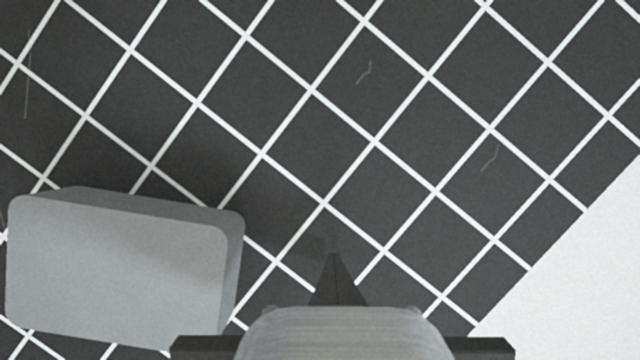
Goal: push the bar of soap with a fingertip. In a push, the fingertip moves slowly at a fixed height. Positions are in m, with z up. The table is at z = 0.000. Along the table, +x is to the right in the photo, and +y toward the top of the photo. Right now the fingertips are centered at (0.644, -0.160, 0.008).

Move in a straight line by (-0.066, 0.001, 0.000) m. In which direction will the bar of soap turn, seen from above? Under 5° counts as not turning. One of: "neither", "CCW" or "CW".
neither

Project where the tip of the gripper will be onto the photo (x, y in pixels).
(192, 260)

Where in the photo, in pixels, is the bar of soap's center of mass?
(134, 265)

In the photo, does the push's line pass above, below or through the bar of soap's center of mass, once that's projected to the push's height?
Through it
